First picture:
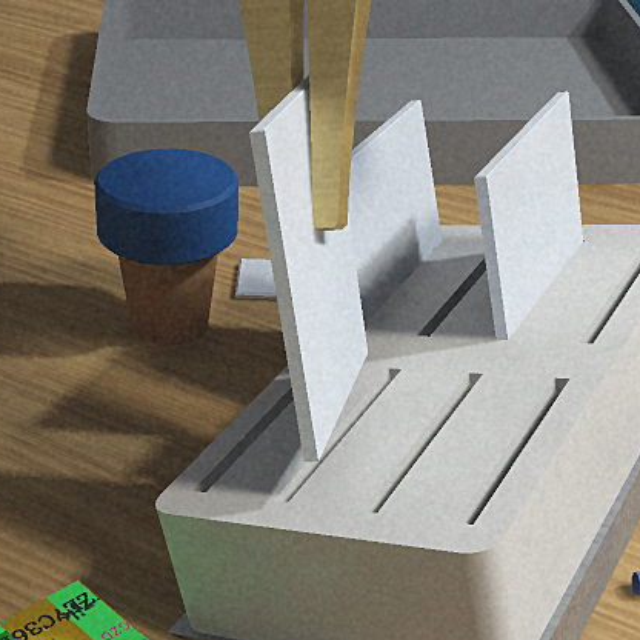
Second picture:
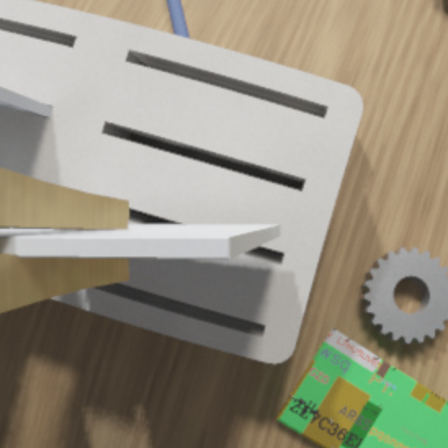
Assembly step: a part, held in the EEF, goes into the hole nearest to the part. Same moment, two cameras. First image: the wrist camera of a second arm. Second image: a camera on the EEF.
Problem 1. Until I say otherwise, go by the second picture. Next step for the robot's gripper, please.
Tilt the part's rear end 5 deg to the right, pivoting on its leading end. Roll it 16 deg clockwise, as seen from its rear end. Shift the part 1.1 mm to the right. Then slide it straight in.
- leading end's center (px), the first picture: [338, 403]
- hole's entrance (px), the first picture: [341, 430]
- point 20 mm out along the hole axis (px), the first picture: [320, 325]
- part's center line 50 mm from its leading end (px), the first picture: [294, 110]
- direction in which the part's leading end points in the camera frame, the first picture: [0.17, 0.90, 0.41]
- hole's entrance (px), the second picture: [179, 229]
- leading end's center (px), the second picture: [170, 230]
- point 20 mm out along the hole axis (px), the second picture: [158, 236]
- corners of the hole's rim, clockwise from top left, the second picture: [84, 193], [285, 252], [281, 265], [81, 206]
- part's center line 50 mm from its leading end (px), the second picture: [47, 245]
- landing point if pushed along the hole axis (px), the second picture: [174, 229]
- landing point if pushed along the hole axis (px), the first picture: [343, 427]
